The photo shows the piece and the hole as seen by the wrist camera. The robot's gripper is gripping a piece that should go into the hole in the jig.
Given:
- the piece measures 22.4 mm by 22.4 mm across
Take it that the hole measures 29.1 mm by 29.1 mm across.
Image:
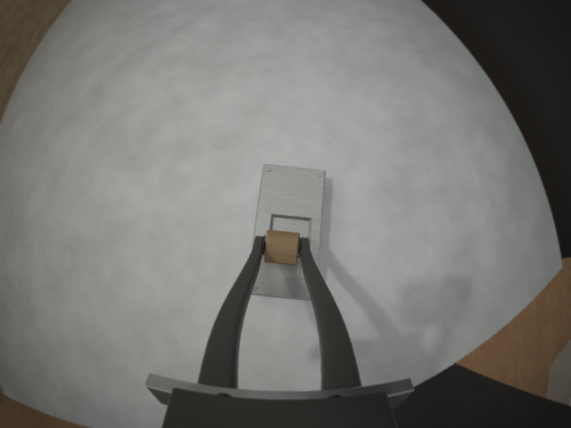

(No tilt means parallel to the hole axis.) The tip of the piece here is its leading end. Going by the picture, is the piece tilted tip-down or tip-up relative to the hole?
tip-up
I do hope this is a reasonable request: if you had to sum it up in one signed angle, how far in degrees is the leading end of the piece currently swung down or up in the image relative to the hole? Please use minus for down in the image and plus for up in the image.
+10°
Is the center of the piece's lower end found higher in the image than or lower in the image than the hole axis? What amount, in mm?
8.0 mm lower
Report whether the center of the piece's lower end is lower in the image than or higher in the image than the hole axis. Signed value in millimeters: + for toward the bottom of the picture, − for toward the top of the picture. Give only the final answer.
+8.0
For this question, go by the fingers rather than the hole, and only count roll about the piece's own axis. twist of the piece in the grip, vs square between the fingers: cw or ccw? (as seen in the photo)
cw
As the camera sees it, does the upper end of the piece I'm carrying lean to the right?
Yes
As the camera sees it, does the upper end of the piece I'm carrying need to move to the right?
No
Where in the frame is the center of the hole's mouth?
[289, 236]
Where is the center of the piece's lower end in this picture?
[280, 245]
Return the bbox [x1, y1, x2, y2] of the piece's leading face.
[265, 230, 294, 259]
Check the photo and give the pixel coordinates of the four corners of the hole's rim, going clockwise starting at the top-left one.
[273, 216], [309, 220], [306, 256], [269, 252]
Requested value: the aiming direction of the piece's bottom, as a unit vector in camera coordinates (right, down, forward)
[-0.13, 0.06, 0.99]
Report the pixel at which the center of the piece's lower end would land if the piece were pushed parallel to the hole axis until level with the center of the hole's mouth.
[280, 246]
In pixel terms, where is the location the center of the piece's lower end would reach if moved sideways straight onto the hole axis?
[290, 235]
